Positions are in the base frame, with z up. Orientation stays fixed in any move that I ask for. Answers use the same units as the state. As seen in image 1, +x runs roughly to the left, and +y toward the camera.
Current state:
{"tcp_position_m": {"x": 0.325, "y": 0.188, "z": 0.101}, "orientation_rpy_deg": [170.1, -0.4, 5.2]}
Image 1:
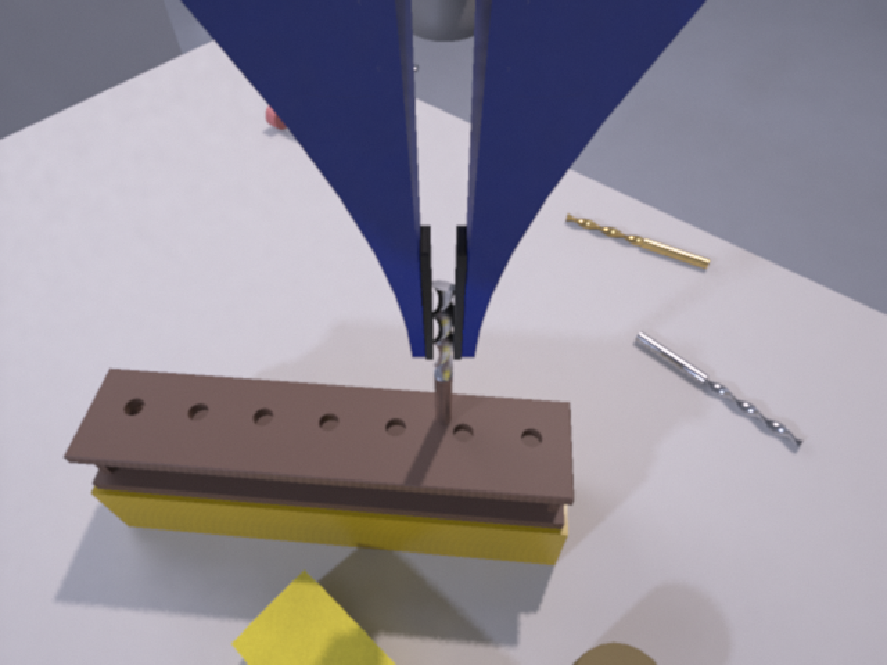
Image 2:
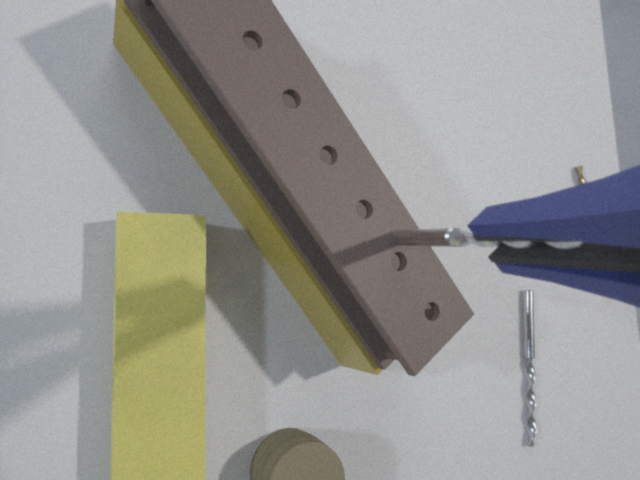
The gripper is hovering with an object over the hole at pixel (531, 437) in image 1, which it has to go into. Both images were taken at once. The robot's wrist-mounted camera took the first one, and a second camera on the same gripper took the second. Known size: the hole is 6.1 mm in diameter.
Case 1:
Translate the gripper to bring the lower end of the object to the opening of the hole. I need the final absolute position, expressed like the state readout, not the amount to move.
{"x": 0.299, "y": 0.192, "z": 0.101}
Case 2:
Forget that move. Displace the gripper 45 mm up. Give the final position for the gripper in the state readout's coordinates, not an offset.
{"x": 0.325, "y": 0.188, "z": 0.146}
